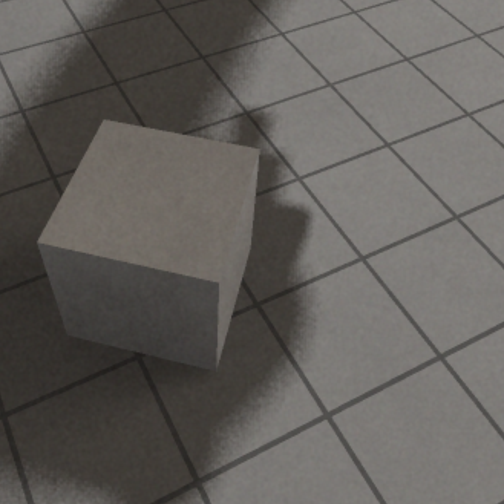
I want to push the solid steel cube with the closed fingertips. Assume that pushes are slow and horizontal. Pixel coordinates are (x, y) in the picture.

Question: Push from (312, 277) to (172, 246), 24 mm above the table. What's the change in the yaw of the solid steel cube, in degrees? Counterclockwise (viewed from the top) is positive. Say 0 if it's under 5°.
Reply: 0
